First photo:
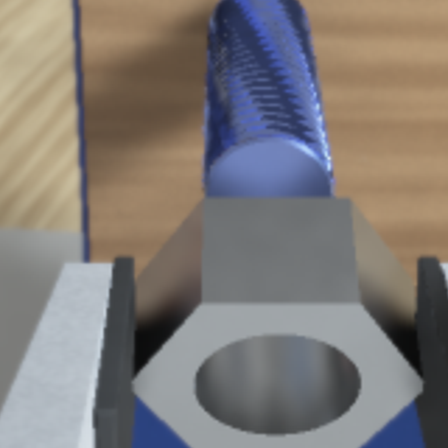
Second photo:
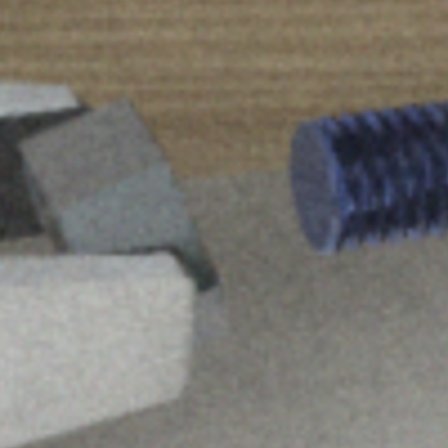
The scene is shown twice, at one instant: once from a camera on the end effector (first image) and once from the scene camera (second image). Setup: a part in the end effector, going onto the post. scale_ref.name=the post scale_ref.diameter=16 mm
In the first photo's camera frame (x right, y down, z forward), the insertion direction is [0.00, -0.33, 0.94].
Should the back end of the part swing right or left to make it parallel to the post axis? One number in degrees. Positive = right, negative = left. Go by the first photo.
1
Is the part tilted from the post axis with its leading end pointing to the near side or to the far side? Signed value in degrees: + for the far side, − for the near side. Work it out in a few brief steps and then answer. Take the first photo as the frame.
If it were straight, the part would be seen about 32° from end-on
It's seen about 50° from end-on
Its back end leans 50 - 32 = 18° to the far side, so its leading end points to the near side
Final answer: -18
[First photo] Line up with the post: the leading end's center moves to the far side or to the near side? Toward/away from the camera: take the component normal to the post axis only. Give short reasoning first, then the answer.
The first photo: leading end at [273, 277], post at [269, 197]
The second photo: leading end at [179, 214], post at [311, 187]
Let g be the gap along the axis, d the offset away from the first photo's camera, and s the offset to the right in the first photo
s ≈ -0.1 mm
In the first photo it looks 8.5 mm out along the axis: 0.48 g + 0.88 d = 8.5
In the second photo it looks 15.1 mm out along the axis: 0.95 g + 0.15 d - 0.27 s = 15.1
Solving: g = 15.7 mm, d = 1.1 mm
Final answer: near side
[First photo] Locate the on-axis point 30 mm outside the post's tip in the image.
[278, 347]
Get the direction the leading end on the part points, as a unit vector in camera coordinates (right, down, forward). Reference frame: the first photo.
[0.00, -0.62, 0.79]
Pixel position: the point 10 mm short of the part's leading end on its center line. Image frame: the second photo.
[98, 251]
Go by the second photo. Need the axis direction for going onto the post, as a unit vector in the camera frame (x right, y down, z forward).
[0.94, -0.12, 0.33]
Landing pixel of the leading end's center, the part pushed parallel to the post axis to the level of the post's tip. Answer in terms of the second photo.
[310, 195]
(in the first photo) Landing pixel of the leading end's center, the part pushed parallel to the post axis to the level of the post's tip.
[269, 206]
